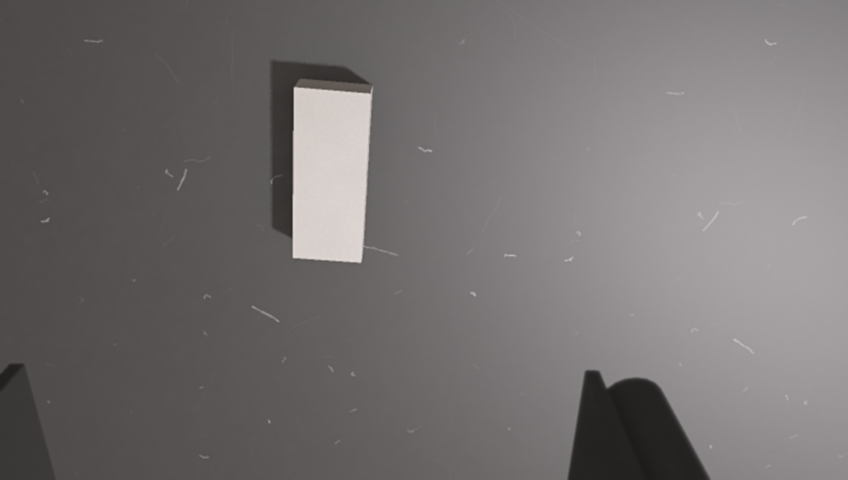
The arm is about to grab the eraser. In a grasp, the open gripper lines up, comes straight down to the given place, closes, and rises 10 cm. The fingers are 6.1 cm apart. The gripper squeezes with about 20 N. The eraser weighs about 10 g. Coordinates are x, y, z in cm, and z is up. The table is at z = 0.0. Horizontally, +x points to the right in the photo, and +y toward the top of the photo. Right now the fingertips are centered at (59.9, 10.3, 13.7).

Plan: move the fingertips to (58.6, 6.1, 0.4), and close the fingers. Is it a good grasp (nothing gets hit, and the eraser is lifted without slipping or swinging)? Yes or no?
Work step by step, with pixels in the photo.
Open fingertips: (242, 252) and (432, 255)
Their height above the table: 0.4 cm
Way in: clear.
The fingers overlap it by 0.8 cm from their tips.
Width at the pads: 2.0 cm
Once gripped, the pads press on it head-on.
Weight: about 10 g
Center of mass: (331, 173), 2.3 cm horizontally from the middle of where it's gripped
The pads can hold that.
Answer: Yes

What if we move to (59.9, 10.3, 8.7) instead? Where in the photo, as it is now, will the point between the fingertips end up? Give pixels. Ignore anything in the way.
(347, 252)

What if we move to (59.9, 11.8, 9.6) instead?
(338, 194)

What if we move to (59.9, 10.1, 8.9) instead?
(347, 264)
